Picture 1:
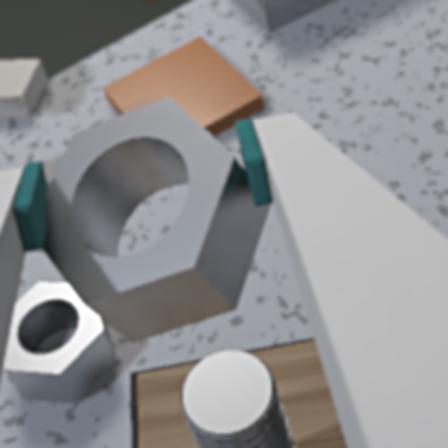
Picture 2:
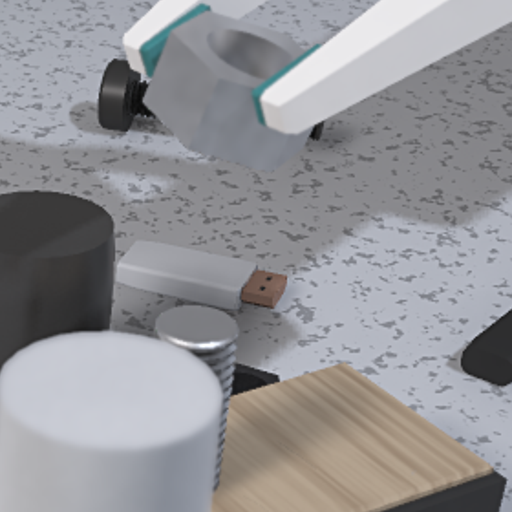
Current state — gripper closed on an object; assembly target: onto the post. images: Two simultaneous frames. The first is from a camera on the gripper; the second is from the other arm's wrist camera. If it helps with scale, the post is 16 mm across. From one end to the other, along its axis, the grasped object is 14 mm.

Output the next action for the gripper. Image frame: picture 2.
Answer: Tilt the object's tail end 17° left and 3° away from the camera, pivoting on its lower end. Move the object 0.06 cm left and 0.09 cm towards the camera. Then slide it straight on.
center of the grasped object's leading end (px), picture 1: (173, 240)
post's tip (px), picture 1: (226, 390)
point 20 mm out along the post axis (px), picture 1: (199, 315)
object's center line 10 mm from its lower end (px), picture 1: (140, 207)
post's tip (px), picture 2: (196, 324)
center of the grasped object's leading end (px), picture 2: (222, 126)
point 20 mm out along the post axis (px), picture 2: (208, 225)
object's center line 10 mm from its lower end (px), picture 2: (245, 74)
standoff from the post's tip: 3.84 cm
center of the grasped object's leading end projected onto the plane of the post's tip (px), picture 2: (200, 322)
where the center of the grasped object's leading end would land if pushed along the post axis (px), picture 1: (229, 395)

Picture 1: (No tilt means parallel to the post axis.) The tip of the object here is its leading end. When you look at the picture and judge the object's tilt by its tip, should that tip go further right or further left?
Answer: The tip should go further left.

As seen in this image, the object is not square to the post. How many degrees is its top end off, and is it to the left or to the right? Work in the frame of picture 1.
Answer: 14 degrees, to the left
